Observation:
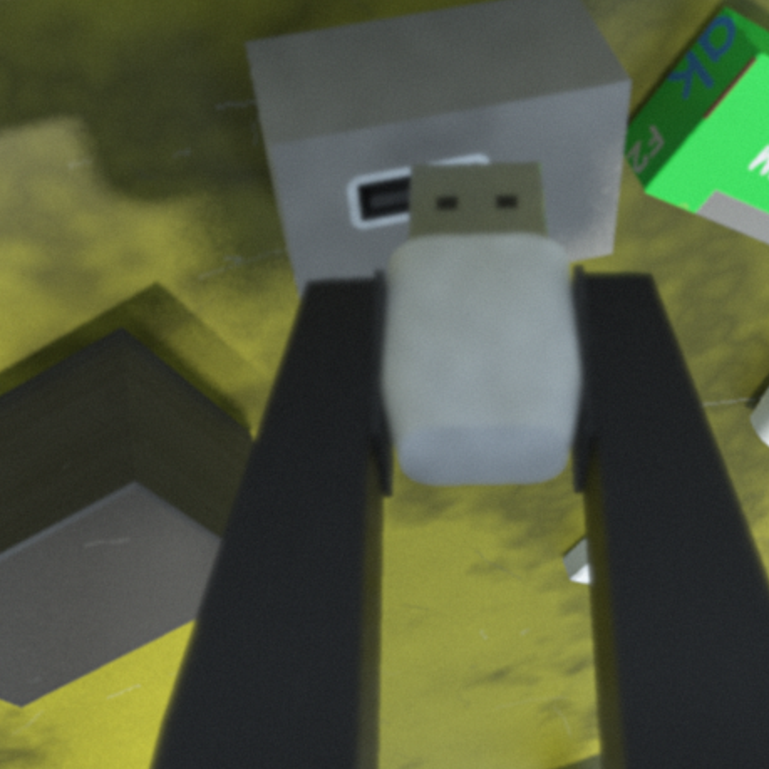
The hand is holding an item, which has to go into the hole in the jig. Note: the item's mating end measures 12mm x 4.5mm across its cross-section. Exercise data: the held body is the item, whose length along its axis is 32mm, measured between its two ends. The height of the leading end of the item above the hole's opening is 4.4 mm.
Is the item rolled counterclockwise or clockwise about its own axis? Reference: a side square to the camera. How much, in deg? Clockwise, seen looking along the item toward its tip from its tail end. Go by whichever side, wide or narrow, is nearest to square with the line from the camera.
0°
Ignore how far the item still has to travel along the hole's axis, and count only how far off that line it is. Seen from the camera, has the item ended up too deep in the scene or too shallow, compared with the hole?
Too shallow
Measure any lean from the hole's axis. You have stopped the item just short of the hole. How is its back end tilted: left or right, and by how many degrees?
Left, 14°
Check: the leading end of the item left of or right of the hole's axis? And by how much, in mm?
5.4 mm right
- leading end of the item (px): (476, 180)
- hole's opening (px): (420, 191)
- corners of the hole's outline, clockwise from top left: (356, 184), (480, 161), (480, 198), (360, 222)
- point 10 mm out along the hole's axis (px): (445, 259)
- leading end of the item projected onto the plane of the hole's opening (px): (463, 152)
